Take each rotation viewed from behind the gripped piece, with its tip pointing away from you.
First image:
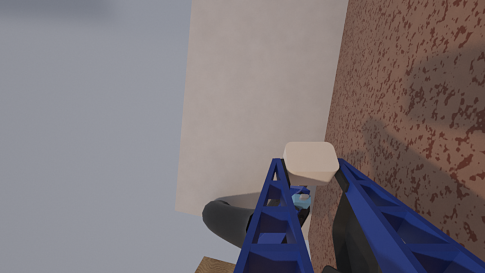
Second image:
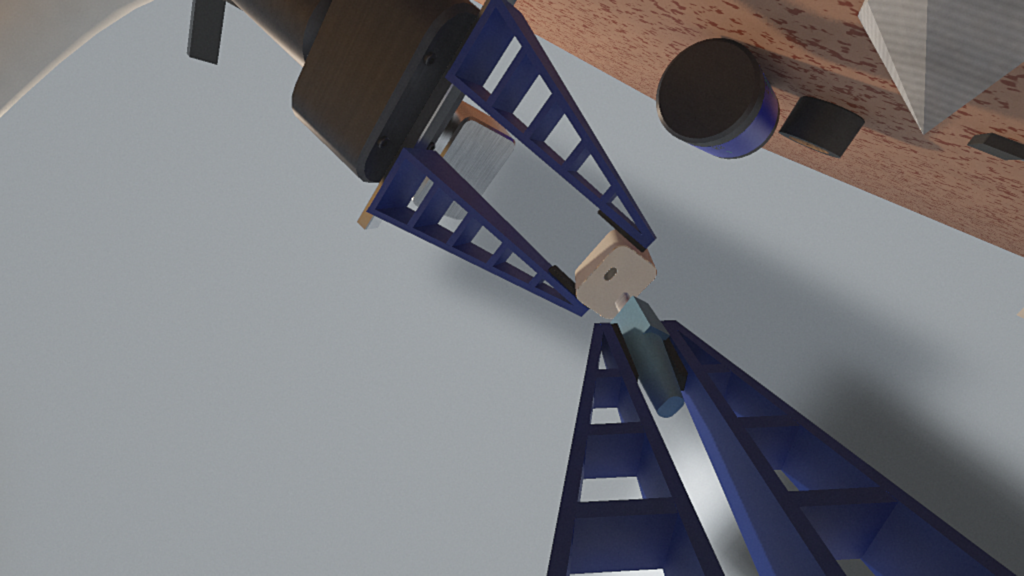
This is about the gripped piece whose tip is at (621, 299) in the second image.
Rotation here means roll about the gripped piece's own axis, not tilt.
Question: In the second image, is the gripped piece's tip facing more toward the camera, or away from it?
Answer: away
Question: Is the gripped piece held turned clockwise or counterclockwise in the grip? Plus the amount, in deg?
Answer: clockwise, 31°
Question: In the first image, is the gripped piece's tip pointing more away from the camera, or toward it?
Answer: toward
